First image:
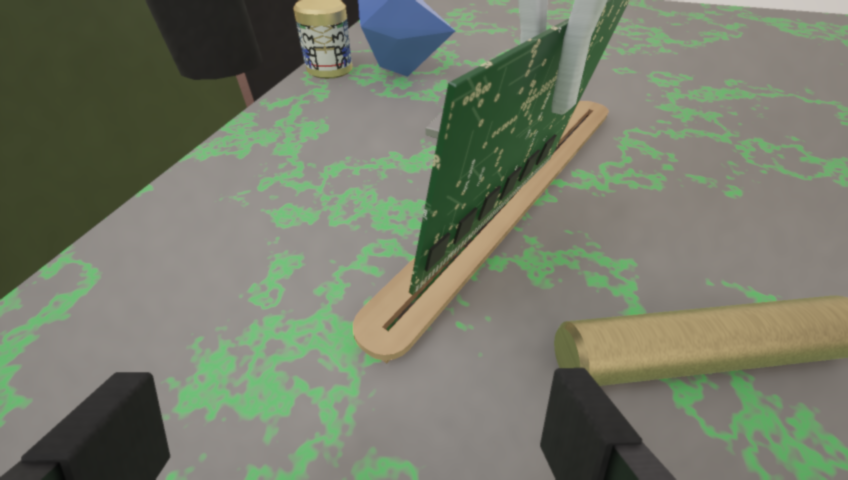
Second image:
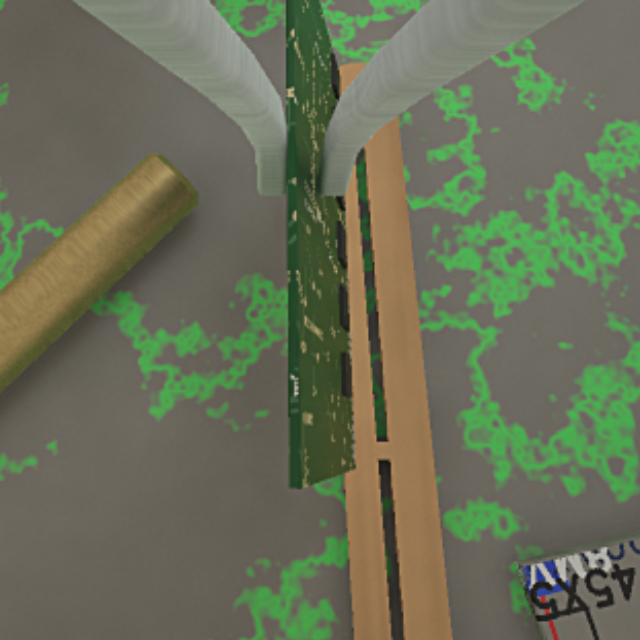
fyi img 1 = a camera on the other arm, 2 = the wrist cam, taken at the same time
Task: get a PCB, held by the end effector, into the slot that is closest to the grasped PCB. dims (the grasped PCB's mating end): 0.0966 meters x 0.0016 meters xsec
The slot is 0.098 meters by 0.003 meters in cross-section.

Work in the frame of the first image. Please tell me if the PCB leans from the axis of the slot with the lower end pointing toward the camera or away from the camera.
away
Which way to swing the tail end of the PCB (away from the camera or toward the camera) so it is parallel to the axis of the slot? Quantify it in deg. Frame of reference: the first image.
away, 3°
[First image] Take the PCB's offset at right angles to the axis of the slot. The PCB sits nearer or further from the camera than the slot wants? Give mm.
Further, 2.7 mm.
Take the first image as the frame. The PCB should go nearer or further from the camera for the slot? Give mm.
Nearer, 2.7 mm.
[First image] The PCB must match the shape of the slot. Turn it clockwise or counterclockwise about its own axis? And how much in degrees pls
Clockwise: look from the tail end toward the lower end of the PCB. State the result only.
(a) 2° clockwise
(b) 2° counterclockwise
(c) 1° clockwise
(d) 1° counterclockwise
b
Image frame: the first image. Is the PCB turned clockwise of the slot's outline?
Yes.
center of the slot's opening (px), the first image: [463, 245]
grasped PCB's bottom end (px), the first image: [492, 213]
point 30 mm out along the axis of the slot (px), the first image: [472, 186]
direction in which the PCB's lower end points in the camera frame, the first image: [-0.12, 0.62, 0.78]
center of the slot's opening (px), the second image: [367, 248]
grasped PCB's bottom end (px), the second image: [344, 255]
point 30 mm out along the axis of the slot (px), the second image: [373, 212]
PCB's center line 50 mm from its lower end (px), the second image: [309, 184]
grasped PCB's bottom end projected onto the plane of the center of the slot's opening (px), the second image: [343, 271]
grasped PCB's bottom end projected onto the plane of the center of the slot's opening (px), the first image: [486, 244]
